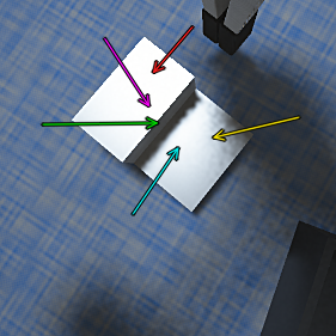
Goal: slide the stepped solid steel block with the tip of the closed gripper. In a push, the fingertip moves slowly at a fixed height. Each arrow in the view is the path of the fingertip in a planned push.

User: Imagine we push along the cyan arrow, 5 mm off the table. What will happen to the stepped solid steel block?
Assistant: It slides, and turns counterclockwise by about 20° (seen from above).
